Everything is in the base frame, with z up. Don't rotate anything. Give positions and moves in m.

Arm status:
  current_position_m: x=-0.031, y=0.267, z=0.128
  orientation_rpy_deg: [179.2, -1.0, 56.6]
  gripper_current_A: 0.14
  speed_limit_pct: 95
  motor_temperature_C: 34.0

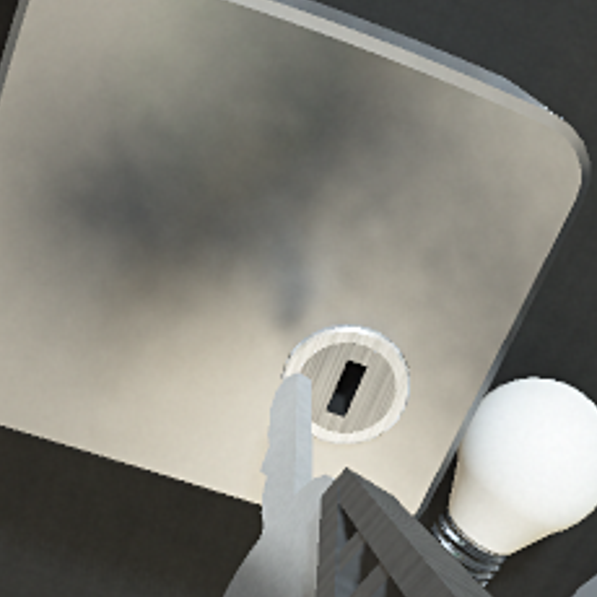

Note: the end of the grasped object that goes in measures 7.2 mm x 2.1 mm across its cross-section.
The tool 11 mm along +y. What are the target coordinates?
x=-0.031, y=0.278, z=0.128

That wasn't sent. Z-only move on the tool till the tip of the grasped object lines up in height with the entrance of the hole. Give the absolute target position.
x=-0.031, y=0.267, z=0.120
